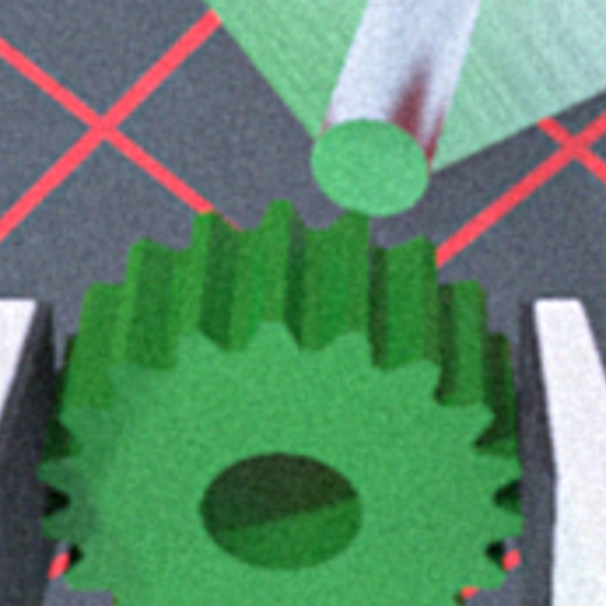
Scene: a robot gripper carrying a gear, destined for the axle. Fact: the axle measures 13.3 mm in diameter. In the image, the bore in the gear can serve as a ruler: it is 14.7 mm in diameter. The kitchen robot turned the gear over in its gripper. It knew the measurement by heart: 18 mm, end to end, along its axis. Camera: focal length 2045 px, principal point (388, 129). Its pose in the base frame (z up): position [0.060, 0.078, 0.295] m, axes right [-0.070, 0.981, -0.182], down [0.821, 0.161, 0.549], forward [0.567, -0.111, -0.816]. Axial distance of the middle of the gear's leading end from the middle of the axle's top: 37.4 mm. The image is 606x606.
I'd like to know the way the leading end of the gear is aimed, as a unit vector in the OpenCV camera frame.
[0.00, -0.55, 0.83]
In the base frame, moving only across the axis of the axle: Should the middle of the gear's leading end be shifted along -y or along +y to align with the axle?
+y
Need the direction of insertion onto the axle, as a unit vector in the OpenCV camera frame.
[0.18, -0.55, 0.82]
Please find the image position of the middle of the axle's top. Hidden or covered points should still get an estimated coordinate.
(369, 167)
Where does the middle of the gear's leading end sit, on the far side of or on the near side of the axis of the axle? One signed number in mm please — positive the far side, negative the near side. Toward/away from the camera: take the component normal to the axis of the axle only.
0
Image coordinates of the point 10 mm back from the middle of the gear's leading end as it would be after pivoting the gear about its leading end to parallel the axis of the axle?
(265, 454)
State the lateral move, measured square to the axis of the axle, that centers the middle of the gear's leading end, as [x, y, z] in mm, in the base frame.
[-0.1, 0.7, 0.0]
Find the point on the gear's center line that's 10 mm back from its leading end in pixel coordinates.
(285, 455)
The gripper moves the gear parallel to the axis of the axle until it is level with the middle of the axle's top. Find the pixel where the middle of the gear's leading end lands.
(363, 167)
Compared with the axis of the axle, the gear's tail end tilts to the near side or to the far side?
near side
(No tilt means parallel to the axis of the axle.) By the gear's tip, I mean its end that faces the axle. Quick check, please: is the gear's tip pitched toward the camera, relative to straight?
No
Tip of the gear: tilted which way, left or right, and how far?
10.0° to the left
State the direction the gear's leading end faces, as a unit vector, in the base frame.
[0.02, -0.18, -0.98]
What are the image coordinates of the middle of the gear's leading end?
(289, 384)
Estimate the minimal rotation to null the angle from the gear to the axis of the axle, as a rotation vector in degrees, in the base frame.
[10, 1, 0]
